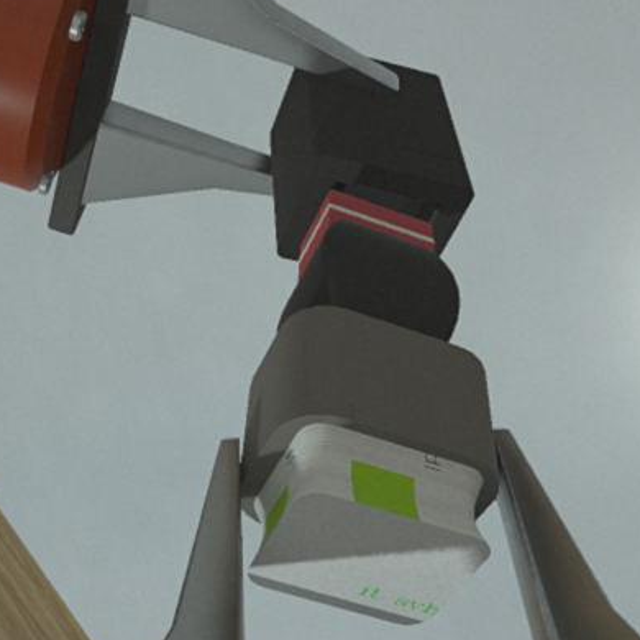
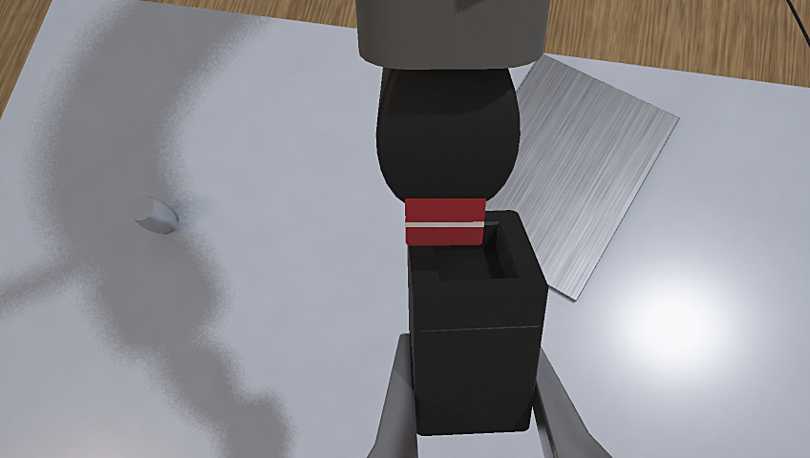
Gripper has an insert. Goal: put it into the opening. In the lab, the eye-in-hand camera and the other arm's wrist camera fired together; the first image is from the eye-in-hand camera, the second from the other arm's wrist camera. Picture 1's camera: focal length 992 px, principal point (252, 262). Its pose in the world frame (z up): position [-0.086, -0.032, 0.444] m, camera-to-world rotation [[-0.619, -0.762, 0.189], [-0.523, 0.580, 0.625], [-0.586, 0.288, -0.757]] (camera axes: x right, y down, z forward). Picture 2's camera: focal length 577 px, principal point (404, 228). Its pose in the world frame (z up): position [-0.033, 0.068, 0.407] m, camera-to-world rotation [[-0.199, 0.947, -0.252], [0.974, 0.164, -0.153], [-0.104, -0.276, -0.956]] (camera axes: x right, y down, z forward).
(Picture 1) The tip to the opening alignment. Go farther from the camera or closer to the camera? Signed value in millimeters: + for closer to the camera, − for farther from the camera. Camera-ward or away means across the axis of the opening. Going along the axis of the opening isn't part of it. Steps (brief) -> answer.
Picture 1: tip at (365, 233), opening at (373, 224)
Picture 2: tip at (441, 215), opening at (470, 248)
Let g be the gap along the axis, d the offset away from picture 1's camera, and s the offset to the right in picture 1
s ≈ -1.7 mm
In picture 1 it looks 1.2 mm out along the axis: 0.66 g + 0.75 d + 0.01 s = 1.2
In picture 2 it looks -5.5 mm across the axis (right is positive): 0.79 d - 0.61 s = -5.5
Solving: g = 11.2 mm, d = -8.3 mm
Answer: -8.3

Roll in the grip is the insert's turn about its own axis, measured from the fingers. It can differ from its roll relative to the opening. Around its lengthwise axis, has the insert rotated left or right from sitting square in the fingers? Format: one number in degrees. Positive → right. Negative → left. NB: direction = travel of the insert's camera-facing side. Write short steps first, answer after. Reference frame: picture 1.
Across its tip, its midline runs from (317, 216) to (412, 249)
Square in the fingers, that would run from (313, 230) to (417, 235)
So it's rolled about 21° right
Answer: 21

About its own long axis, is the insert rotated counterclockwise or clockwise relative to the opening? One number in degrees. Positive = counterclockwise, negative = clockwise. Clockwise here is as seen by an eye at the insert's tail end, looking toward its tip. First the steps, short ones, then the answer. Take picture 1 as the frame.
Across its tip, its midline runs from (317, 216) to (412, 249)
Matched to the opening, that would run from (316, 218) to (413, 247)
So it's rolled about 3° clockwise
Answer: -3

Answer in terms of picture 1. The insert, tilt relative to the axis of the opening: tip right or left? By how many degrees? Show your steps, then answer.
Tip at (365, 233)
50 mm back along its center line: (365, 479)
If it were straight, that would be at (406, 488)
The difference has a component of 39.4 px left
At about 7.85 px/mm, that's 39.4 / 7.85 = 5.0 mm
Its tail end leans asin(5.0 / 50) = 6° that way, so its tip points right
Answer: right, 6°

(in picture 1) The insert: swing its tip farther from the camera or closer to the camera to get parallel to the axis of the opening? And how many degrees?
closer, 3°

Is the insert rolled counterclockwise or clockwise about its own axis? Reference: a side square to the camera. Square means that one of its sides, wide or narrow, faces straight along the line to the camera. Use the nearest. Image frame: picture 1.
clockwise
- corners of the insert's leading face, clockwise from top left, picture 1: (331, 189), (428, 222), (396, 273), (303, 242)
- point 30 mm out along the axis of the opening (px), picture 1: (395, 348)
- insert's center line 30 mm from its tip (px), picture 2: (446, 53)
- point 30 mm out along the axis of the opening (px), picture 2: (477, 102)
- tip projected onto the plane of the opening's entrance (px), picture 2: (441, 265)
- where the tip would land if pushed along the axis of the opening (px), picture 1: (358, 191)
